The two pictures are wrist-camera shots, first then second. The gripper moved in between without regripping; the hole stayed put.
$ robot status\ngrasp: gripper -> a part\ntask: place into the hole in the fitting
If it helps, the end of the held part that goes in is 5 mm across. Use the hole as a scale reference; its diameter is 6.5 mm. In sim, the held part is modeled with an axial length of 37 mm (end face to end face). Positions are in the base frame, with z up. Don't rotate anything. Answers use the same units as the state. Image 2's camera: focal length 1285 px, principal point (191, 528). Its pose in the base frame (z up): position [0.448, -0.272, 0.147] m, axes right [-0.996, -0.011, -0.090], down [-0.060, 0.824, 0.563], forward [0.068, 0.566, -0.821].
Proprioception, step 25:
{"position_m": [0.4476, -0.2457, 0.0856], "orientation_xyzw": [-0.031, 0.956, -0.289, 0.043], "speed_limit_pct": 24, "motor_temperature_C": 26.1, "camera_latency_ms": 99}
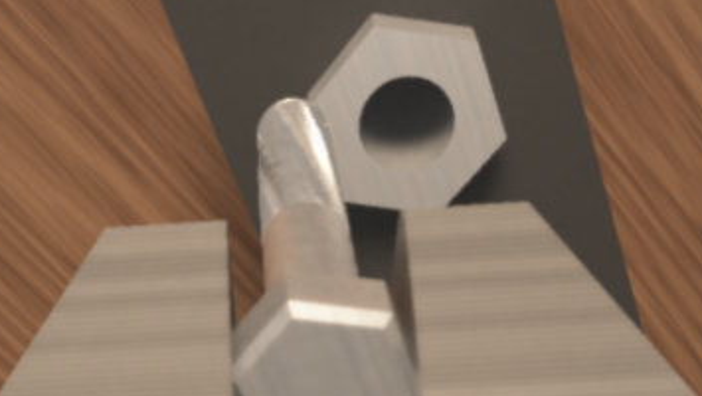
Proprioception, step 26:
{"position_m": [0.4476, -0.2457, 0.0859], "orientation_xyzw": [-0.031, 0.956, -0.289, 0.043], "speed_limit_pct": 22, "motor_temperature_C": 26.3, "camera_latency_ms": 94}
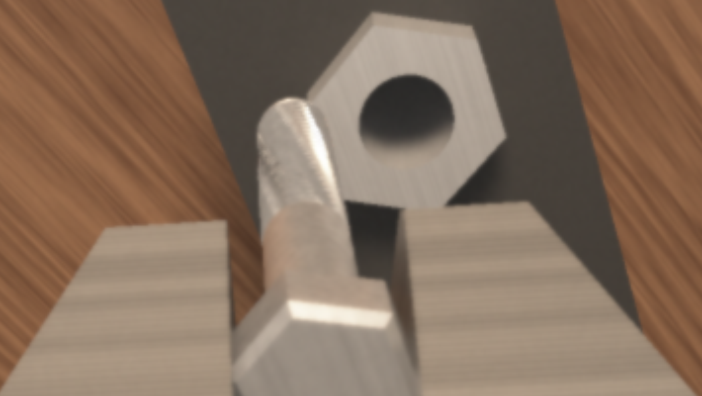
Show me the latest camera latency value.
94 ms
